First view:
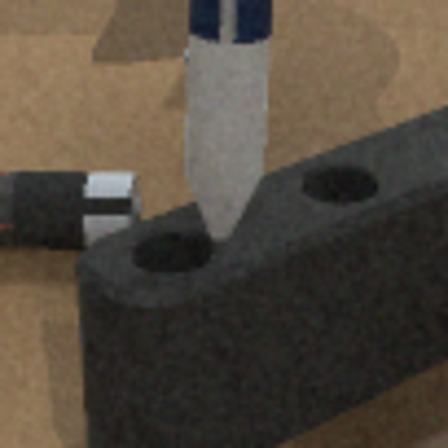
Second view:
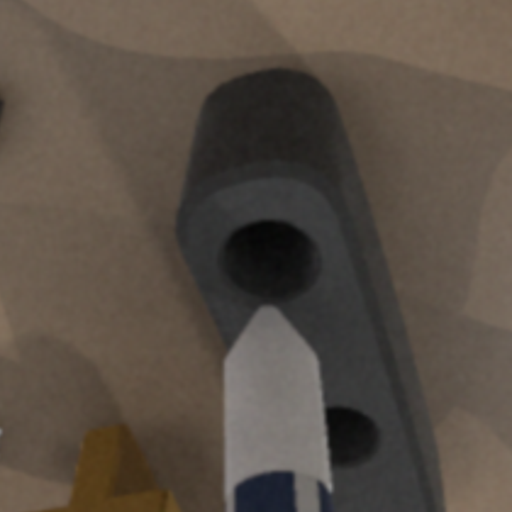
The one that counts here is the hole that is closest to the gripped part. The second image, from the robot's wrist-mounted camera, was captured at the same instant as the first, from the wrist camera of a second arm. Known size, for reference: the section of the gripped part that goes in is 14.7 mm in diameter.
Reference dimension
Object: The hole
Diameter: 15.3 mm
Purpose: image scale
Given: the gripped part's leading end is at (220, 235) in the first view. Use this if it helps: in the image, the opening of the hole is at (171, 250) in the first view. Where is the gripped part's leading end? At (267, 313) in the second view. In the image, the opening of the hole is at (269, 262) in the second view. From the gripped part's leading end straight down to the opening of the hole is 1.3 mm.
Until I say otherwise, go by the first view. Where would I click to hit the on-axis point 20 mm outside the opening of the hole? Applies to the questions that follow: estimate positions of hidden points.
(168, 154)
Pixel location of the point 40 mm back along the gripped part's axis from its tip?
(230, 31)
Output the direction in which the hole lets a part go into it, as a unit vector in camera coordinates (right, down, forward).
[-0.02, 0.89, 0.45]
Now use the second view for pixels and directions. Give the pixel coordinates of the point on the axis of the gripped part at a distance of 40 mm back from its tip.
(279, 503)
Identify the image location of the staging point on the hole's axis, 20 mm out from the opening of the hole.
(266, 335)
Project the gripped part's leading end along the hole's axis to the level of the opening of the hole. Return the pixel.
(267, 309)
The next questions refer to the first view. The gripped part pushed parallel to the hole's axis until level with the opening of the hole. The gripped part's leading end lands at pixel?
(220, 241)
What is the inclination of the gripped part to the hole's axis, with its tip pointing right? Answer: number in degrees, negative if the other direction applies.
-3.6
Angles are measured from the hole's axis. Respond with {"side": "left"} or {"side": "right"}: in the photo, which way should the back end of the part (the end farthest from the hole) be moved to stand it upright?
{"side": "left"}
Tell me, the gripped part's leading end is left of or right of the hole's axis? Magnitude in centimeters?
Right, 0.91 cm
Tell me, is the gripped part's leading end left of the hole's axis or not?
No
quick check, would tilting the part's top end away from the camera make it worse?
yes
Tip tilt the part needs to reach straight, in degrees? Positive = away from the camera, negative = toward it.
+5.2°
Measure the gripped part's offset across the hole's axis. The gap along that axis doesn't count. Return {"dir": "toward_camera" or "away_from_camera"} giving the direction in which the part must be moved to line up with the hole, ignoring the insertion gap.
{"dir": "toward_camera"}
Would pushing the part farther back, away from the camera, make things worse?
Yes
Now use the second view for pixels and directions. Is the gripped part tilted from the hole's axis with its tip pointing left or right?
Left
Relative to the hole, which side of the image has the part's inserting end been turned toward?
Left
